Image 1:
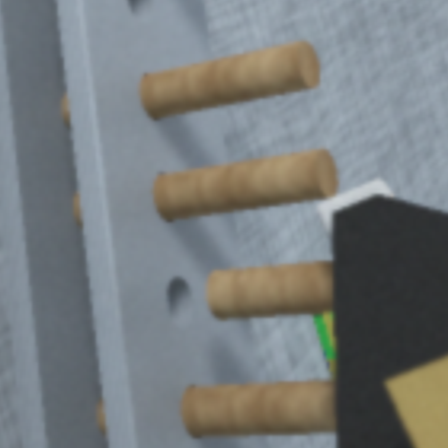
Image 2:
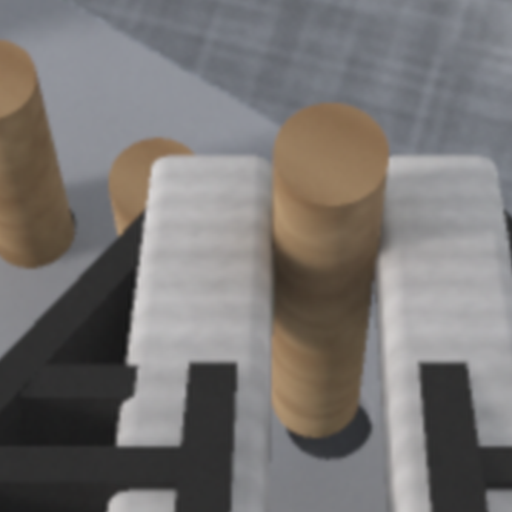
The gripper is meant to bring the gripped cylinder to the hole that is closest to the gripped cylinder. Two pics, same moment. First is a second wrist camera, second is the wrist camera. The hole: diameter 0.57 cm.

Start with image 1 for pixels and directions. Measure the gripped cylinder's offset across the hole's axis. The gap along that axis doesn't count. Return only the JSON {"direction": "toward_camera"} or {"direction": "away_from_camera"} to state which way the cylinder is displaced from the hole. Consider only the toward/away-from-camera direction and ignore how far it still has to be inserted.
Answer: {"direction": "toward_camera"}
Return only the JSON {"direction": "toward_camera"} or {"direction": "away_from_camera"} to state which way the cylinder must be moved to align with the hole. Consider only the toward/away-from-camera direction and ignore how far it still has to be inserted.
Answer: {"direction": "away_from_camera"}
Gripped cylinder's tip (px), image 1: (218, 295)
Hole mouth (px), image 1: (180, 302)
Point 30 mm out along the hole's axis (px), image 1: (441, 277)
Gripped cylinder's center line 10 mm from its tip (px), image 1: (302, 288)
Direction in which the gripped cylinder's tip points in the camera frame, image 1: [-0.79, 0.21, 0.57]
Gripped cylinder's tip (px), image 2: (315, 394)
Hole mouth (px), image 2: (329, 416)
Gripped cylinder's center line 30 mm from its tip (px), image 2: (330, 163)
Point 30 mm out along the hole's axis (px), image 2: (336, 203)
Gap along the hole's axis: 6 mm
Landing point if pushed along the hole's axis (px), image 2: (314, 426)
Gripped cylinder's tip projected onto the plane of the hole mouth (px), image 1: (175, 299)
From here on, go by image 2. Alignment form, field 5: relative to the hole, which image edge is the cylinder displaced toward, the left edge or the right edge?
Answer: Left edge
